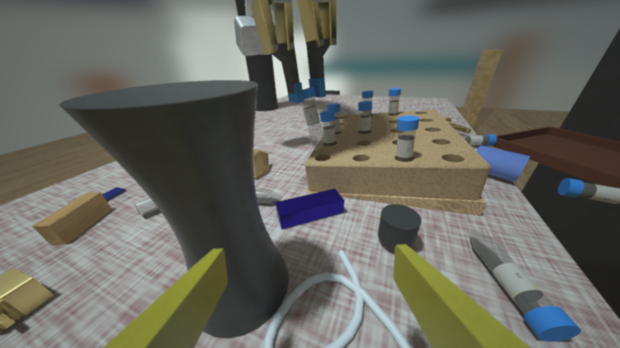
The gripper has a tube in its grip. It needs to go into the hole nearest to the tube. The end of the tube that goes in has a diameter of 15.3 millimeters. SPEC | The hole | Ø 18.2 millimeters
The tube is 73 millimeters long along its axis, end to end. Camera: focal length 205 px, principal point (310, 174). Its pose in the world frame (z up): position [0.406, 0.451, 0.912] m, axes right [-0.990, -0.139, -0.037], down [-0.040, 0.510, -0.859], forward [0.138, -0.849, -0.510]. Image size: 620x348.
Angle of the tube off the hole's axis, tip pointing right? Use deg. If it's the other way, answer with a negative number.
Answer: 7

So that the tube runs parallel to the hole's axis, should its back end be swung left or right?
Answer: Right

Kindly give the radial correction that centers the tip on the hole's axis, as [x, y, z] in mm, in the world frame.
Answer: [-2.8, 7.4, 0.4]

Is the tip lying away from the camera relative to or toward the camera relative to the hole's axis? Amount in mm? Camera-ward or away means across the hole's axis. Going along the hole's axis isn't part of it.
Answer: Unclear from this view: somewhere between 2.0 mm toward and 10.0 mm away. I'd look again from closer, or from another side.

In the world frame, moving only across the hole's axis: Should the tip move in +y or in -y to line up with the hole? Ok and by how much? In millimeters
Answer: Can't tell exactly from this view: probably between 1.0 mm -y and 11.0 mm +y. I'd look again from closer, or from another side.

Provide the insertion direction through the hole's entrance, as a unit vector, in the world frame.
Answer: [-0.09, 0.01, -1.00]

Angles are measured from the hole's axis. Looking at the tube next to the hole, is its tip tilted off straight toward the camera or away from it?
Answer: Its tip is tilted off toward the camera.

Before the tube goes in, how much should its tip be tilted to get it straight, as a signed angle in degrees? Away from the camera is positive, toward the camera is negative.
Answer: +5°

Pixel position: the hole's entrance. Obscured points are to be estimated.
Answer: (322, 157)

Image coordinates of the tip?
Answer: (320, 153)

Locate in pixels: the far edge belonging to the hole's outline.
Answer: (322, 154)

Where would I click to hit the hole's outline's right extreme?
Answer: (330, 156)

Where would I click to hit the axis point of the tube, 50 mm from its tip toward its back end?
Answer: (310, 111)

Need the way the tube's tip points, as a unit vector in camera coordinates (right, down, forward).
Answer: [0.24, 0.89, 0.39]

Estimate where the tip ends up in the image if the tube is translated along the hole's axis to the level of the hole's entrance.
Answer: (320, 155)
